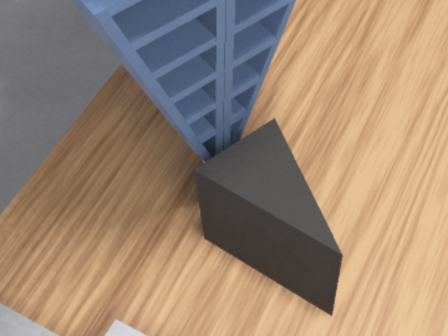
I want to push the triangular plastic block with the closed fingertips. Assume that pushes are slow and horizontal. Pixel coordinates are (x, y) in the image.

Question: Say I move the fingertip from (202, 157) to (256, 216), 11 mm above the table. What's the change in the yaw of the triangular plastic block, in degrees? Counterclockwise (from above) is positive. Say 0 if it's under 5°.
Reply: 0
